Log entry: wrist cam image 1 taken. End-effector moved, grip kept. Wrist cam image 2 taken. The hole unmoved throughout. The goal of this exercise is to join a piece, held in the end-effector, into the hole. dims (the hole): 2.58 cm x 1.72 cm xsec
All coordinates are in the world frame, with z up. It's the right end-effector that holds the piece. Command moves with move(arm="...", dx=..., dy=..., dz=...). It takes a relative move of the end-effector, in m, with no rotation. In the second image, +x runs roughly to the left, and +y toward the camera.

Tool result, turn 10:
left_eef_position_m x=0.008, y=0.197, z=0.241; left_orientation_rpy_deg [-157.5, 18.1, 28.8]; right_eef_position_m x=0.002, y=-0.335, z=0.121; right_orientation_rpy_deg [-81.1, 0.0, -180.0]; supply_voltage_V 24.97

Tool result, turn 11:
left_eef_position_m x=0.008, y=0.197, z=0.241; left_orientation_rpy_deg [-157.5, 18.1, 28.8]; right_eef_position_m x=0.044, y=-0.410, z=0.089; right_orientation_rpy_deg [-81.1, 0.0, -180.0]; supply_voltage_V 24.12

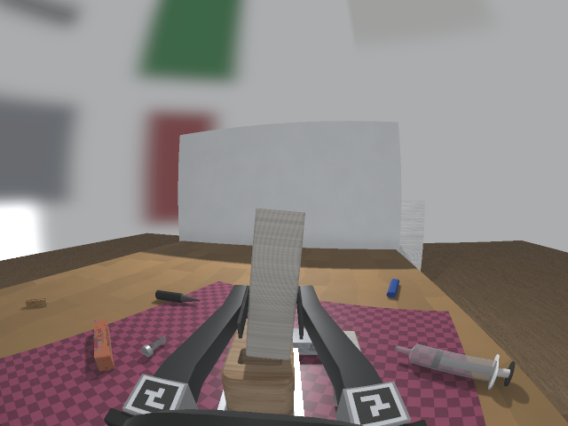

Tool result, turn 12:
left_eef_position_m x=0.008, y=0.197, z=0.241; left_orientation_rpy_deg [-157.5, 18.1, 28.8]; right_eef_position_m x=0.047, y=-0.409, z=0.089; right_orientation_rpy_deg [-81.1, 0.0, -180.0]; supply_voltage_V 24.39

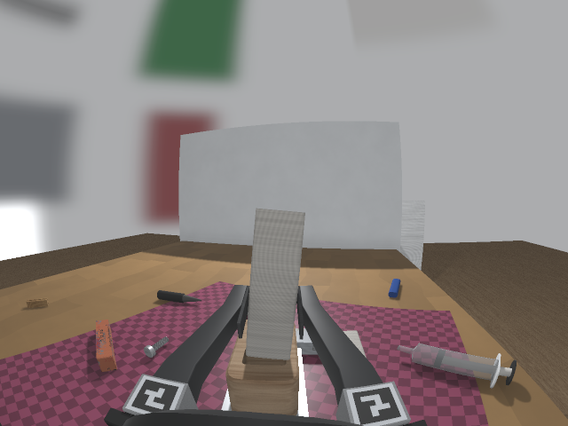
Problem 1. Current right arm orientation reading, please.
[-81.1, 0.0, -180.0]

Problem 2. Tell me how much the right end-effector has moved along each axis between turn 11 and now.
x=0.003, y=0.001, z=0.000

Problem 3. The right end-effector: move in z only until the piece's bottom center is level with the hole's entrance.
move(arm="right", dx=0.000, dy=0.000, dz=-0.004)
